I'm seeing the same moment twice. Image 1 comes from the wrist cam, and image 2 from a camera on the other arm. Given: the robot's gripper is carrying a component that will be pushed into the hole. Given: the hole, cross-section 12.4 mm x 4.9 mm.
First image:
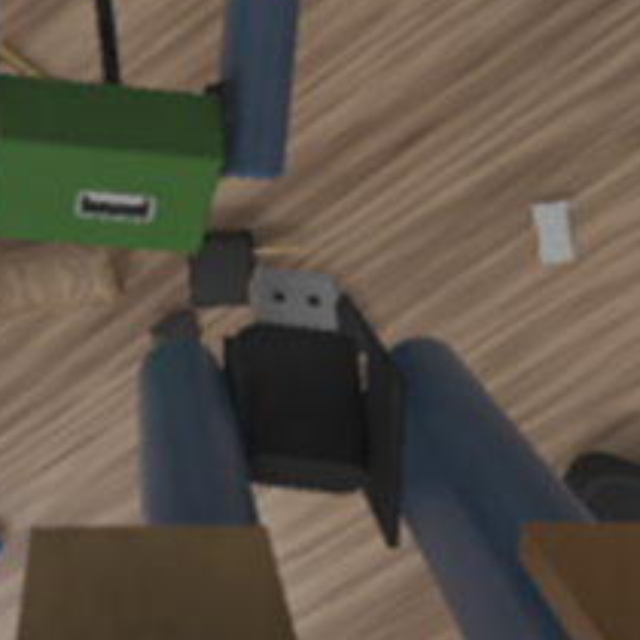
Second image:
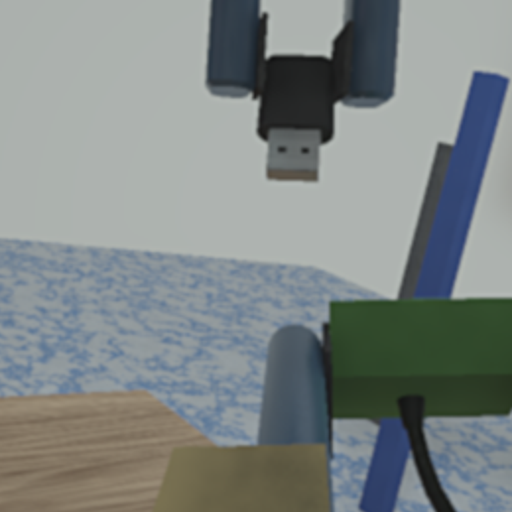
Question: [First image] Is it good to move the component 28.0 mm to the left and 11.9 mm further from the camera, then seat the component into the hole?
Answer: No. Tilt the component's back end 3 degrees to the right, pivoting on its tip. Then make that move, and guide it straight in.
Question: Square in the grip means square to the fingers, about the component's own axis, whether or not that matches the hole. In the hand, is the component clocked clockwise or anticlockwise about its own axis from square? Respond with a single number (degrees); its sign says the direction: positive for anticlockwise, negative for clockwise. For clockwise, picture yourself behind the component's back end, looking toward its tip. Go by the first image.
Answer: -8
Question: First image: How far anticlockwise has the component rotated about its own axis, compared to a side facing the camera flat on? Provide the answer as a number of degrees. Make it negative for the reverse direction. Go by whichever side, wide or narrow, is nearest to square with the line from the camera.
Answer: -15
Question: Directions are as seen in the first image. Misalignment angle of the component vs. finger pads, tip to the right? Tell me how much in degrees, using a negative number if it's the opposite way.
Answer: +3
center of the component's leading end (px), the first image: x=290, y=279
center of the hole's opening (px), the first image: x=115, y=206
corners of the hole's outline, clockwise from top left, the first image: x=82, y=194, x=151, y=200, x=147, y=218, x=79, y=212
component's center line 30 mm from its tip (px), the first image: x=301, y=447
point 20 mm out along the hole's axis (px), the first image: x=116, y=293
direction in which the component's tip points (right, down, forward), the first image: [0.06, -0.69, 0.72]
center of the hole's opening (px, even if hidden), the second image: x=404, y=325
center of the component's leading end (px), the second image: x=292, y=176
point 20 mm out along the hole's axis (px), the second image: x=396, y=249
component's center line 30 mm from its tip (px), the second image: x=298, y=78
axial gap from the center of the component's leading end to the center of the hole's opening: 29.0 mm
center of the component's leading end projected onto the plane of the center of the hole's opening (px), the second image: x=293, y=289
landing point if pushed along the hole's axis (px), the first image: x=272, y=147
